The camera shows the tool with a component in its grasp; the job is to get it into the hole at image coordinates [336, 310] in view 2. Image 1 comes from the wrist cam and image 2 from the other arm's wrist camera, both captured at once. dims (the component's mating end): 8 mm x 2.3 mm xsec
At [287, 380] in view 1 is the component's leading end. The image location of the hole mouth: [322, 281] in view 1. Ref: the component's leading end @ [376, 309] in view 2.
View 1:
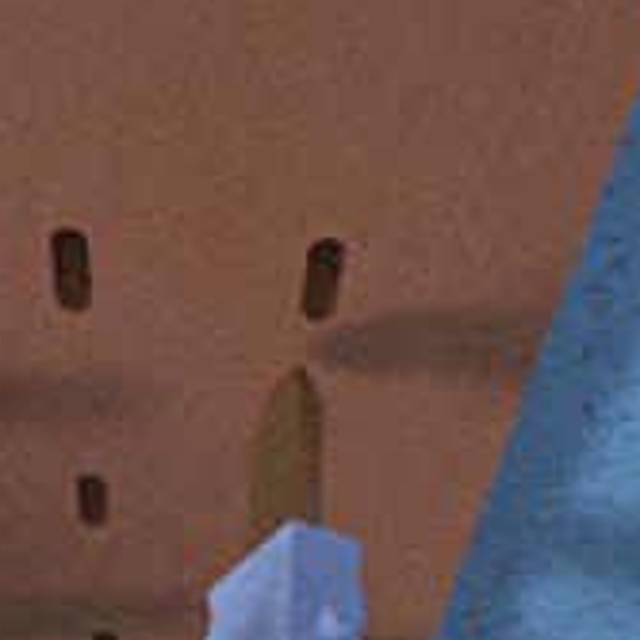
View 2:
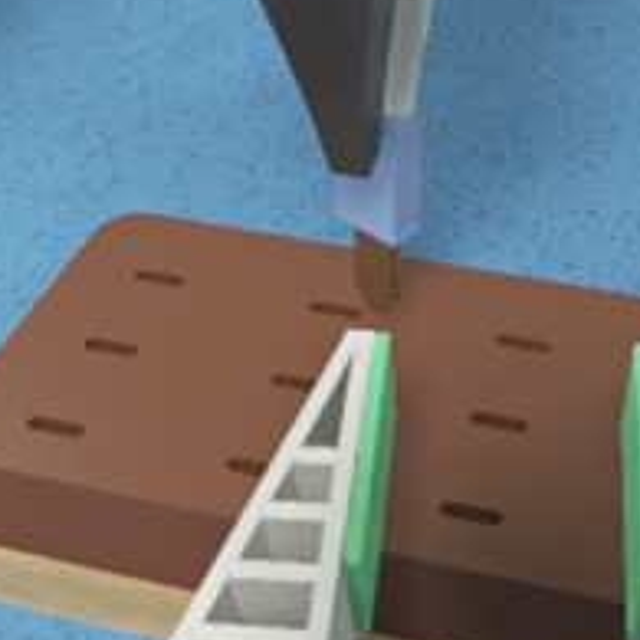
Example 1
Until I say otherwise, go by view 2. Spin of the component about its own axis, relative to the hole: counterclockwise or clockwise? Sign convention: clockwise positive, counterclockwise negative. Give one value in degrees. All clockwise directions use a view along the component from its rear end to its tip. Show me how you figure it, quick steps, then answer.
Across its tip, its midline runs from [367, 303] to [386, 315]
Matched to the hole, that would run from [364, 307] to [389, 311]
So it's rolled about 27° clockwise
=> 27
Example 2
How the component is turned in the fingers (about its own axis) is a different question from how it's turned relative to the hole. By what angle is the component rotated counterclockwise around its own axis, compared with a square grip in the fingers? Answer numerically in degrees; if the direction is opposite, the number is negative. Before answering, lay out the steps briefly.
Across its tip, its midline runs from [367, 303] to [386, 315]
Square in the fingers, that would run from [363, 307] to [390, 311]
So it's rolled about 31° clockwise
=> -31
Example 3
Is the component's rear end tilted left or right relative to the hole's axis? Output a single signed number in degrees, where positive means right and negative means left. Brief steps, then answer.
Tip at [376, 309]
20 mm back along its center line: [376, 196]
If it were straight, that would be at [377, 195]
The difference has a component of 0.3 px left
At about 7.26 px/mm, that's 0.3 / 7.26 = 0.0 mm
Its rear end leans asin(0.0 / 20) = 0° that way
=> 0
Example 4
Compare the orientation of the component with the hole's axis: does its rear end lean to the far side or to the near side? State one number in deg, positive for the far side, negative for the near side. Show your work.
If it were straight, the component would be seen about 52° from end-on
It's seen about 51° from end-on
Its rear end leans 52 - 51 = 1° to the near side, so its tip points to the far side
=> -1
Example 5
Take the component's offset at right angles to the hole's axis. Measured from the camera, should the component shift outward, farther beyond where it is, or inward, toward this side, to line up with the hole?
Outward
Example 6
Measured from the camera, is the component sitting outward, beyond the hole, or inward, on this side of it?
Inward
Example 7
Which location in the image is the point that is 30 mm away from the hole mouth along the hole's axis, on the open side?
[331, 137]
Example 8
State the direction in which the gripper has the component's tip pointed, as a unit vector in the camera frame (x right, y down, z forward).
[-0.01, 0.75, 0.67]
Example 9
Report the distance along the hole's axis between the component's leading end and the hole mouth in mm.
3.1 mm
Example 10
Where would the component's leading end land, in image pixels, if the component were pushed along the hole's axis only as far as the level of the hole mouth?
[376, 325]
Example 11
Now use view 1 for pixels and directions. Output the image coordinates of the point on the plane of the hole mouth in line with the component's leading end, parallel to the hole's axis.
[288, 346]
